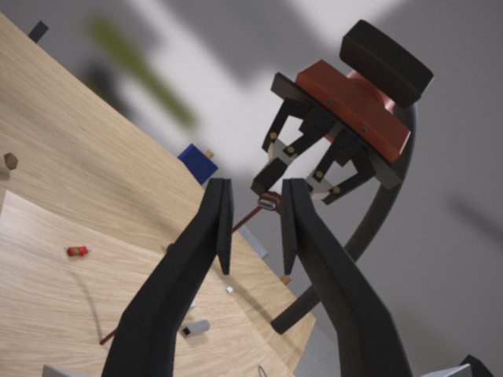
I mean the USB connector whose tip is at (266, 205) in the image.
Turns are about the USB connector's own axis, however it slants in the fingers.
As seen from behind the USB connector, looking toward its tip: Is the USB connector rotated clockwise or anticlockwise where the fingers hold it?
Clockwise
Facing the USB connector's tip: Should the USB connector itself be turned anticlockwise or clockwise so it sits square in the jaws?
Clockwise
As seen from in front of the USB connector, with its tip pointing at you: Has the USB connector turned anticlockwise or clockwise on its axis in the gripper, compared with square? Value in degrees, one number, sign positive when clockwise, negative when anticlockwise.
-24
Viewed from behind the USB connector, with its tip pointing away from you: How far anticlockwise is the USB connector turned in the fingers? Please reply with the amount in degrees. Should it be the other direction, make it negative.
-24
